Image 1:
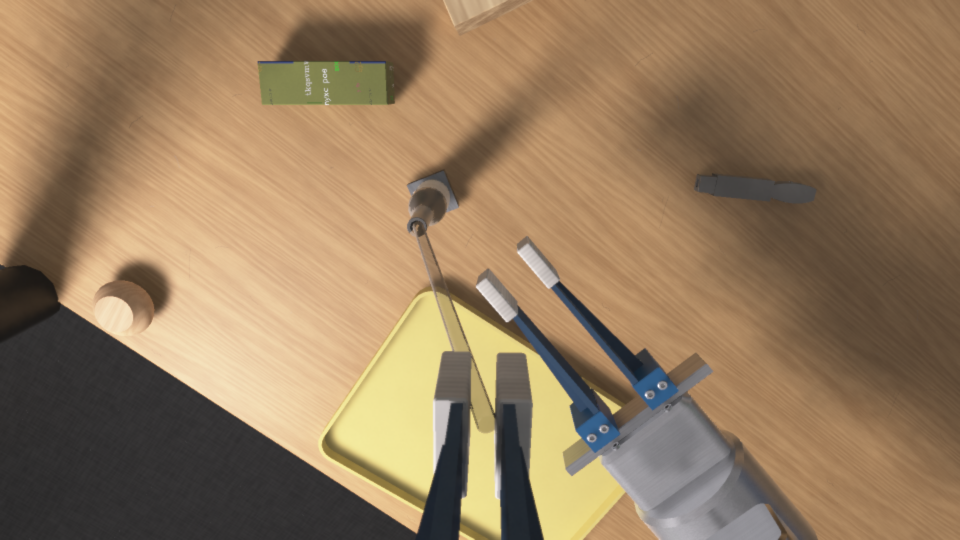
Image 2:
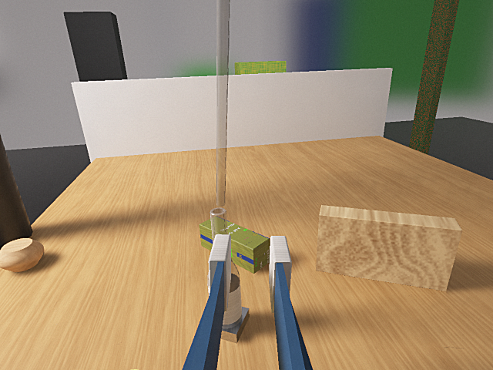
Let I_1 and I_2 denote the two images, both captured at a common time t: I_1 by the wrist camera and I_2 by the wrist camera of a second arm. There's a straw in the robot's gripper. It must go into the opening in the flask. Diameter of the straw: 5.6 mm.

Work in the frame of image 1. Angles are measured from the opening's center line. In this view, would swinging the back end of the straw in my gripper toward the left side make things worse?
No

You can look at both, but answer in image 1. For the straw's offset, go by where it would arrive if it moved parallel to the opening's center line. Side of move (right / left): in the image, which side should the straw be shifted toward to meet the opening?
Left

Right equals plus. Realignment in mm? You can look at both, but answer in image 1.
-1.3 mm

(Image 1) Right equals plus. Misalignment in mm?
1.3 mm

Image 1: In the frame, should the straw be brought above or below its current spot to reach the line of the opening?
Below

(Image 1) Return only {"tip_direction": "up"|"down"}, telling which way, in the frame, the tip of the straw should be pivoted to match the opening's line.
{"tip_direction": "down"}

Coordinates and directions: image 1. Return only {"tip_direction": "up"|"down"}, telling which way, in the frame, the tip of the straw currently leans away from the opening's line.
{"tip_direction": "up"}
